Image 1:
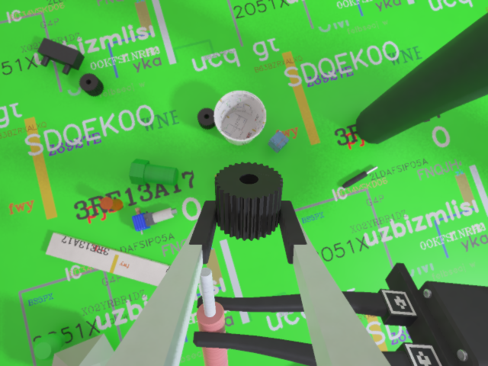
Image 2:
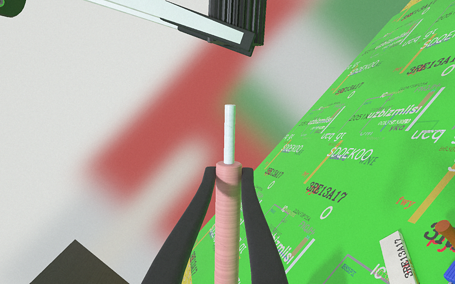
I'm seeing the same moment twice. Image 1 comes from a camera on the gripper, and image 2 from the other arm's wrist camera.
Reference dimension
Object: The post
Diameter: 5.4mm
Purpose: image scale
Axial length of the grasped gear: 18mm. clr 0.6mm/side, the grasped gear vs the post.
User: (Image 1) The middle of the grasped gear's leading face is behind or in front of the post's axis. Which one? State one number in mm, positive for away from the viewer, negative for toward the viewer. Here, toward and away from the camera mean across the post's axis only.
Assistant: +1.2
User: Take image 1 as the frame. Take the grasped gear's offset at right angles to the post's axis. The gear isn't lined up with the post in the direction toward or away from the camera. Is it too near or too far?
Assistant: Too far
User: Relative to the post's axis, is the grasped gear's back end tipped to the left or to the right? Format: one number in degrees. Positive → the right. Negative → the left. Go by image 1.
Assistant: +2
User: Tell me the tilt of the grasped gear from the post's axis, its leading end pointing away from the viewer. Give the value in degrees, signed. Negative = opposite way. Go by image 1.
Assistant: -2
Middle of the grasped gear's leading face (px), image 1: (247, 218)
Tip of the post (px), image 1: (205, 271)
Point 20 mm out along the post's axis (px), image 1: (201, 238)
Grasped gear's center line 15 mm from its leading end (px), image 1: (248, 186)
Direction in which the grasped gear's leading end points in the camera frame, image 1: [-0.02, 0.83, 0.56]
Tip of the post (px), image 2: (230, 104)
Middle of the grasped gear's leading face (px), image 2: (235, 43)
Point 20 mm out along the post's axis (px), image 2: (231, 63)
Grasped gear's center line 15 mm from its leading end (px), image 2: (237, 6)
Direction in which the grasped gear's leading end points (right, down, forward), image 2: [-0.05, 0.97, 0.22]
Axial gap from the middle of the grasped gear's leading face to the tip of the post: 27.8 mm
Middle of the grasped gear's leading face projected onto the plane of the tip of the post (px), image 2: (234, 108)
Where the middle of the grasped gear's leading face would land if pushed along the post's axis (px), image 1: (247, 266)
